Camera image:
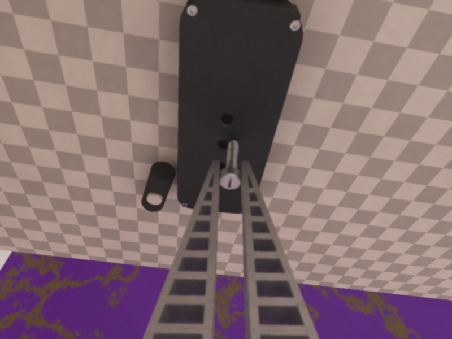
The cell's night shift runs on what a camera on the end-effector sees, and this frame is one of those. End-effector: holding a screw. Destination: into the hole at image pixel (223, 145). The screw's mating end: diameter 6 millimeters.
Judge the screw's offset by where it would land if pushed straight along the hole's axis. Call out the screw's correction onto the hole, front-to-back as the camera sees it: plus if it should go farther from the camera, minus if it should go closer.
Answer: +2.3 mm
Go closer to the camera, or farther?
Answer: Farther.
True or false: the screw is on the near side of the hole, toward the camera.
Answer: True
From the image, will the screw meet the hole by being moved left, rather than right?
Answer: Yes
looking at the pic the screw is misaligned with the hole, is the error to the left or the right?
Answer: to the right
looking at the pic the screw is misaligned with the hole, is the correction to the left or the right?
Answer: to the left
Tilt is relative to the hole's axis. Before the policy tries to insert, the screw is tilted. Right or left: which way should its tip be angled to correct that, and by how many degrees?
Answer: Left, 2 degrees
